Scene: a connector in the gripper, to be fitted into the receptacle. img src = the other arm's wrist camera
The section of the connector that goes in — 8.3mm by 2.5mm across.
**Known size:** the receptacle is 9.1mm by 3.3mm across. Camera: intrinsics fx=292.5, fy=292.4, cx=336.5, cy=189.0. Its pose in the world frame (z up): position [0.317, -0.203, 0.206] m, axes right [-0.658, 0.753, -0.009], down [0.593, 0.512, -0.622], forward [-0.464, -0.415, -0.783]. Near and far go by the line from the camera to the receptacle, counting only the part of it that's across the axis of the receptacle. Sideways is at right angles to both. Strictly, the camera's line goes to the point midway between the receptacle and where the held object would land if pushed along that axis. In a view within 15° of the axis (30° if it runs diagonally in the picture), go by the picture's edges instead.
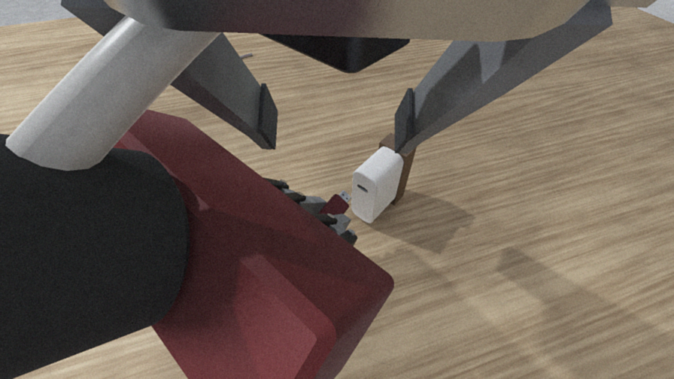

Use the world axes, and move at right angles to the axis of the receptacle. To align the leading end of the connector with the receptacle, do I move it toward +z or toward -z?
-z
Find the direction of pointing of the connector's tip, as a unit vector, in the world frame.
[-0.99, -0.11, 0.04]
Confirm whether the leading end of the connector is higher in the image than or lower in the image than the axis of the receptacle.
higher
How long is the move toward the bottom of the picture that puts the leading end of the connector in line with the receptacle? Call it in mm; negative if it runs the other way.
4.7
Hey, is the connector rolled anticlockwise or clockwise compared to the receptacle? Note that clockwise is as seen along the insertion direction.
clockwise
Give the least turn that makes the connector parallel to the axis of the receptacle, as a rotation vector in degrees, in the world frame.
[0, -2, -7]
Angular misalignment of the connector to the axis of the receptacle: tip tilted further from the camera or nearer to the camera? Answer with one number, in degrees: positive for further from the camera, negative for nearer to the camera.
1
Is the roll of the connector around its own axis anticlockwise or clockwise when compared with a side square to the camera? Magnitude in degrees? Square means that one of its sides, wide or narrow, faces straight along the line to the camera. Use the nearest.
Hard to tell from this view: somewhere between 31° clockwise and 7° anticlockwise. A closer look or another angle would help.
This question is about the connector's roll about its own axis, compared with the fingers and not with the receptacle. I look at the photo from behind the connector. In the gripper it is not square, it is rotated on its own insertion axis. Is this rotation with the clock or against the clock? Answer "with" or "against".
with
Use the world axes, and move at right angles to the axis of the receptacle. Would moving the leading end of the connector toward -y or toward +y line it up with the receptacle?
+y
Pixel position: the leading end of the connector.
[346, 194]
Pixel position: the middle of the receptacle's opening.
[362, 188]
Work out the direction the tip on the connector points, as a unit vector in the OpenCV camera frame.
[0.57, -0.67, 0.48]
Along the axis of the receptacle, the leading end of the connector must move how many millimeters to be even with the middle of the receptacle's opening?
12.3 mm
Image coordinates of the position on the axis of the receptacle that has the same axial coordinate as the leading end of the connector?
[351, 199]
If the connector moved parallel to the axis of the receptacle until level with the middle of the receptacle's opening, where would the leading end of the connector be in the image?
[358, 183]
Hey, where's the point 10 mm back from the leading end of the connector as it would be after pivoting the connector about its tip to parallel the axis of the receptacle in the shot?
[337, 202]
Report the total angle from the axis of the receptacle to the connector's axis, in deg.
7
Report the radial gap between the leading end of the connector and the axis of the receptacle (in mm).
4.7
